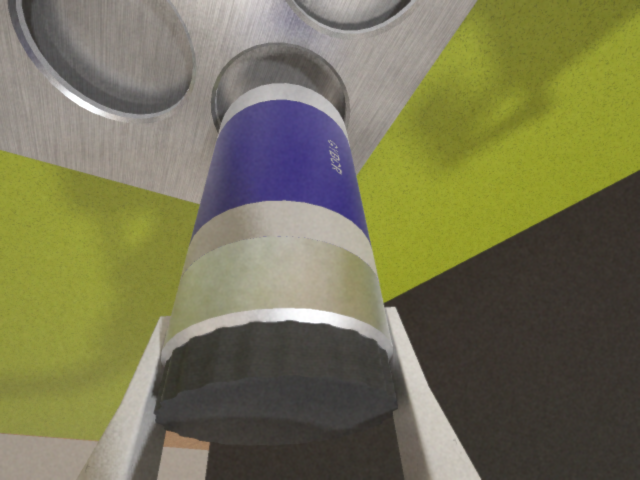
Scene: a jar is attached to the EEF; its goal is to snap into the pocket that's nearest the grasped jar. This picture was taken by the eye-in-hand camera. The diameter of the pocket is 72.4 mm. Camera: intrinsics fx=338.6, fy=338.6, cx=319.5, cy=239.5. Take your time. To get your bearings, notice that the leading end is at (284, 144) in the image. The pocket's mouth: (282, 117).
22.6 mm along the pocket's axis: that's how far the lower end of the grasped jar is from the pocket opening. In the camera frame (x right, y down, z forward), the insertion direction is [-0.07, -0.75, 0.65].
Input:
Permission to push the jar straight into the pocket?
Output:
Not yet. Move the jar 2.8 mm toward the viewer. Then guide it straight in.
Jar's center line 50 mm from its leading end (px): (283, 211)
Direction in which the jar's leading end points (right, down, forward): [-0.06, -0.74, 0.67]
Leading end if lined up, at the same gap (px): (281, 140)
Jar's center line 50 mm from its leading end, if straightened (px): (284, 212)
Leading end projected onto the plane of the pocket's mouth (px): (284, 122)
